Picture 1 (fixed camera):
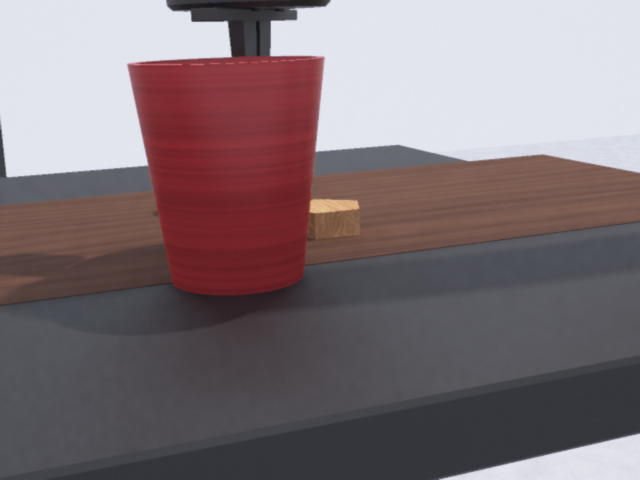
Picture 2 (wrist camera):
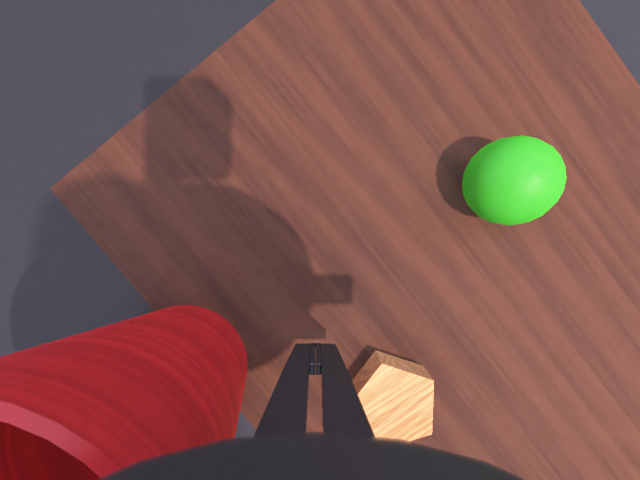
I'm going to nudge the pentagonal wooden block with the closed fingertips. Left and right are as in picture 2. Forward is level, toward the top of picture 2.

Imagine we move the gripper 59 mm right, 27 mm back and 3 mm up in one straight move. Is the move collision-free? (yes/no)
no
